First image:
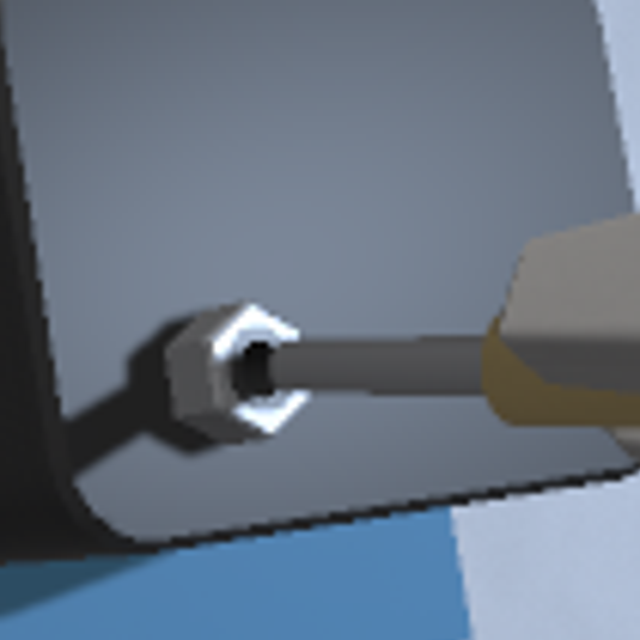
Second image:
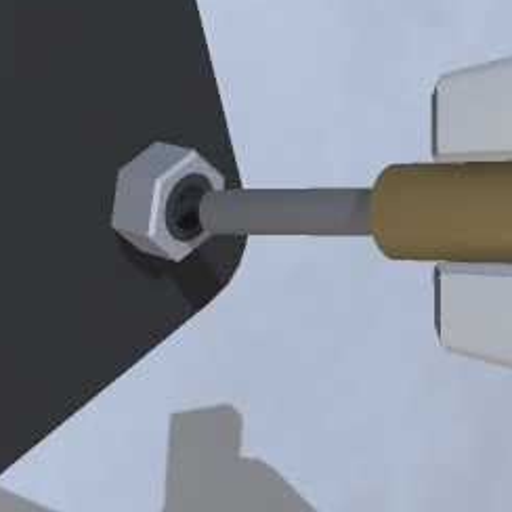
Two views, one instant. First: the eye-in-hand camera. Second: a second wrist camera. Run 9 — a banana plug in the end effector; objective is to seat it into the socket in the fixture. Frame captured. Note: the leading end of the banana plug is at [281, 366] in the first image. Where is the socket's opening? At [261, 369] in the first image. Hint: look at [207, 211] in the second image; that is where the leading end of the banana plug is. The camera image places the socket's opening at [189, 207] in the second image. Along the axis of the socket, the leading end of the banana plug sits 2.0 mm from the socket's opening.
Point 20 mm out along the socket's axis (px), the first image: [482, 326]
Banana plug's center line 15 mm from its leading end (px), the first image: [472, 366]
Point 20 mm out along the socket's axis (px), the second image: [386, 259]
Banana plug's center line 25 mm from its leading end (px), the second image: [483, 211]
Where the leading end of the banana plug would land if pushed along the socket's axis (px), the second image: [190, 207]
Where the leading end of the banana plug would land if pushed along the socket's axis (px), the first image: [261, 369]
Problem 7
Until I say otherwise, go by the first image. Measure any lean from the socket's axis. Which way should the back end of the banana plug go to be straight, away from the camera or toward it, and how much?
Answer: Toward the camera, 8 degrees.
